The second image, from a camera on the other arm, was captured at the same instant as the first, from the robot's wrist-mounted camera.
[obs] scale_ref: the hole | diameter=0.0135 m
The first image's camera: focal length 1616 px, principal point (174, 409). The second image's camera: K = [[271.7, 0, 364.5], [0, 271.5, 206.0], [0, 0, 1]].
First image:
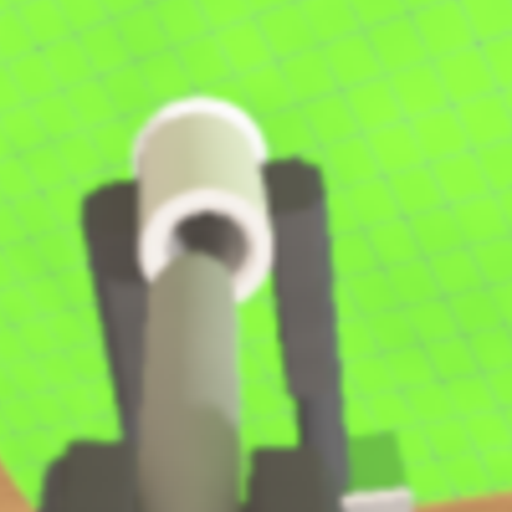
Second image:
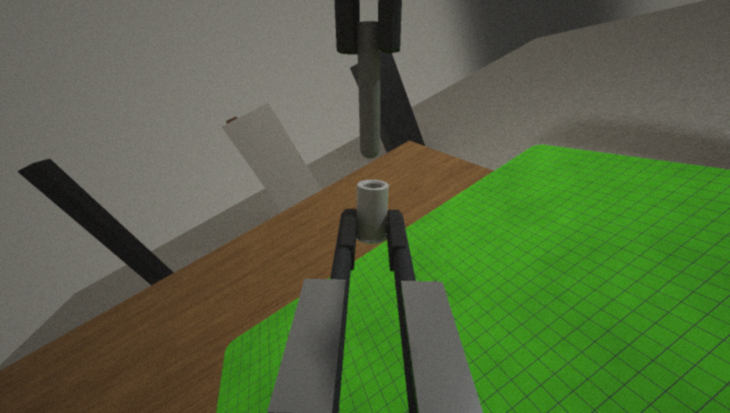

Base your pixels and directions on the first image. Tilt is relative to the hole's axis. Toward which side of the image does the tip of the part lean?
Right

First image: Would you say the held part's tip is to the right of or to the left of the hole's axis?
left

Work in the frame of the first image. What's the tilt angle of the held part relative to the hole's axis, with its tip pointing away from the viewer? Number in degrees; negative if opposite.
-1

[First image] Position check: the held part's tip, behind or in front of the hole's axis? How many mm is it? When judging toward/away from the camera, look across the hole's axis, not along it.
3.7 mm in front

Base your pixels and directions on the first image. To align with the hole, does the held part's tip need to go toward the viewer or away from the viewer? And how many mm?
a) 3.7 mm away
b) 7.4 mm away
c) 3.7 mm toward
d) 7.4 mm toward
a
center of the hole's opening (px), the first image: (206, 252)
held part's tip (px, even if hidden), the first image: (192, 277)
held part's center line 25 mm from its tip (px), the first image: (191, 359)
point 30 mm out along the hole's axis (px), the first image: (213, 338)
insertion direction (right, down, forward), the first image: [-0.02, -0.50, 0.87]
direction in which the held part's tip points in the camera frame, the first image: [0.01, -0.52, 0.85]
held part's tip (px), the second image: (370, 158)
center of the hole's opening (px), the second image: (372, 184)
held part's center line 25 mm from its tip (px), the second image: (369, 118)
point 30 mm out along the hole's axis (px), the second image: (374, 138)
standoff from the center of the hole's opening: 16.7 mm
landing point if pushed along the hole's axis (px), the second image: (369, 182)
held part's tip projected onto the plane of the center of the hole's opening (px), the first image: (189, 232)

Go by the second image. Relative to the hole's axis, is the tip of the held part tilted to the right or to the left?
right

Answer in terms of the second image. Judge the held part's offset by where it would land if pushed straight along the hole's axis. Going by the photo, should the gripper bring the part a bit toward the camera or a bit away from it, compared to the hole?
A bit toward the camera, 3.8 mm.

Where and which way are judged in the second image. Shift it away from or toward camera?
Toward
